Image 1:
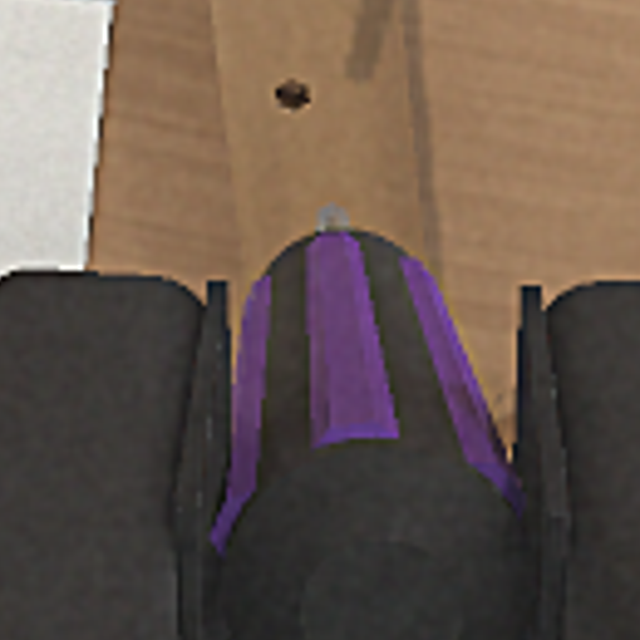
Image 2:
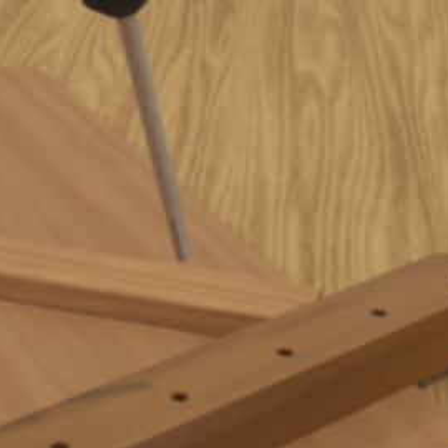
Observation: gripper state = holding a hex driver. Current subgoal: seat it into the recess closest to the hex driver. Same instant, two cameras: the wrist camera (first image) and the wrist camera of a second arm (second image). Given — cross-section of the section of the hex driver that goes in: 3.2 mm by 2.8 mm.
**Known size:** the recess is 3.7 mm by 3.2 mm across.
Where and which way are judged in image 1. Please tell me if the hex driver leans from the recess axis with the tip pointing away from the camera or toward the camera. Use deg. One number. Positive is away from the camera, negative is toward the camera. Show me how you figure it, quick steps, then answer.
If it were straight, the hex driver would be seen about 29° from end-on
It's seen about 7° from end-on
Its back end leans 29 - 7 = 22° toward the camera, so its tip points away from the camera
So: 22

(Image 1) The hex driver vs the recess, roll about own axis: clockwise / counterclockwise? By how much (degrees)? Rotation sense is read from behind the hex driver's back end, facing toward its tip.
Hard to tell from this view: probably between 12° clockwise and 17° counterclockwise. I'd look again from closer, or from another side.
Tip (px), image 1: [331, 219]
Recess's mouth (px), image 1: [292, 96]
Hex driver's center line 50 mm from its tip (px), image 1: [342, 308]
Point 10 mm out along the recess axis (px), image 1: [297, 139]
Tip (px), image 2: [184, 257]
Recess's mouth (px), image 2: [180, 396]
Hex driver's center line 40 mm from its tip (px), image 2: [135, 55]
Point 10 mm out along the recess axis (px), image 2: [184, 347]
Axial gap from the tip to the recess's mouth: 26.3 mm
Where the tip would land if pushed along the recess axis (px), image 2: [172, 390]
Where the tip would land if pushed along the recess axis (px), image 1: [316, 98]

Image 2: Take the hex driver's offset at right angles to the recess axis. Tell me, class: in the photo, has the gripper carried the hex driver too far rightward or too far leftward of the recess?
It has carried it too far leftward.

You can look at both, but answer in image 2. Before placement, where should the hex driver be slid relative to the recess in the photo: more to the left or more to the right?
It should be slid more to the right.
